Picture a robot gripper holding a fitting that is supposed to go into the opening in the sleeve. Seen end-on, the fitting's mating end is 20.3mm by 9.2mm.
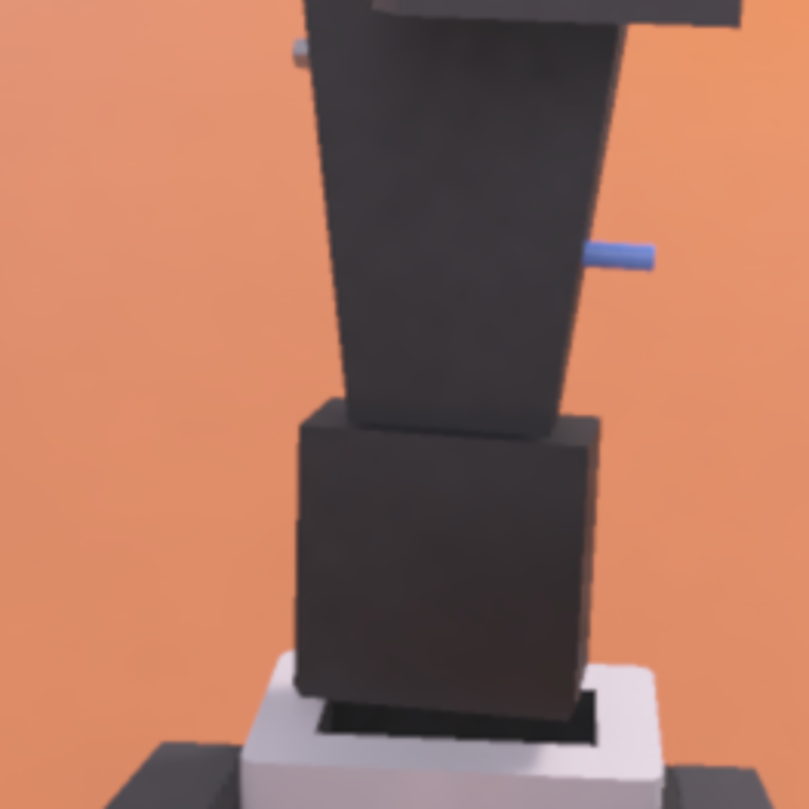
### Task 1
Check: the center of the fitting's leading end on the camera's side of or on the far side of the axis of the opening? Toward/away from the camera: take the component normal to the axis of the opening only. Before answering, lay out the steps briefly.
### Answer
Tip at (444, 685), opening at (460, 711)
Gap along the axis ≈ 2.8 mm
Pushed straight in, it lands at (443, 719)
Its miss has a component of 9.3 px towards the camera
Scale that way ≈ 6.17 px/mm
Offset = 9.3 / 6.17 = 1.5 mm
Final answer: Camera's side

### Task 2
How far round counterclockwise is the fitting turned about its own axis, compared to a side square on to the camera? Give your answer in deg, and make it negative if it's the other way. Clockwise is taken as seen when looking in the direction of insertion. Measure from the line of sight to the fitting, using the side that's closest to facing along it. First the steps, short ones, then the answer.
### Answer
Across its tip, its midline runs from (316, 674) to (574, 696)
Square to the camera, that would run from (312, 683) to (575, 688)
So it's rolled about 10° clockwise
Final answer: -10

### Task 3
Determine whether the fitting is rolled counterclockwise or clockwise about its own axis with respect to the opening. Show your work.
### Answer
Across its tip, its midline runs from (316, 674) to (574, 696)
Matched to the opening, that would run from (313, 680) to (575, 691)
So it's rolled about 6° clockwise
Final answer: Clockwise

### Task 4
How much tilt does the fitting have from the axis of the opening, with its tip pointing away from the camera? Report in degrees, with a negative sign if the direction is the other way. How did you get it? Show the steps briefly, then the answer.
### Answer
Tip at (444, 685)
30 mm back along its center line: (459, 283)
If it were straight, that would be at (460, 288)
The difference has a component of 4.9 px away from the camera
At about 3.04 px/mm, that's 4.9 / 3.04 = 1.6 mm
Its back end leans asin(1.6 / 30) = 3° that way, so its tip points towards the camera
Final answer: -3
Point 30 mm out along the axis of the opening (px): (477, 322)
